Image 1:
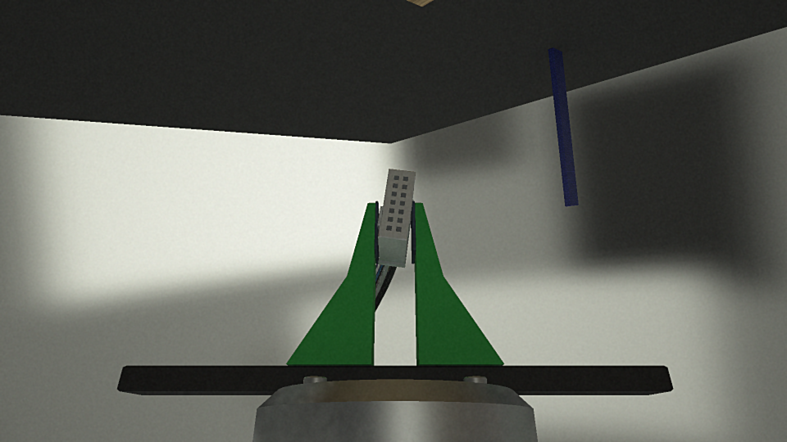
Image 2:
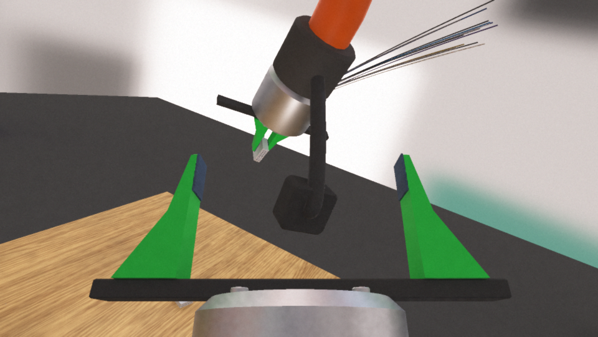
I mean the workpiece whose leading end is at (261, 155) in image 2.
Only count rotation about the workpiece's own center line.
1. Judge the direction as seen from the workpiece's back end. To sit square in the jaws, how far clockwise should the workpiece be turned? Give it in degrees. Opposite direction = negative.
7
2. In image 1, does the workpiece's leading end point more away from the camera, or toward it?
Toward
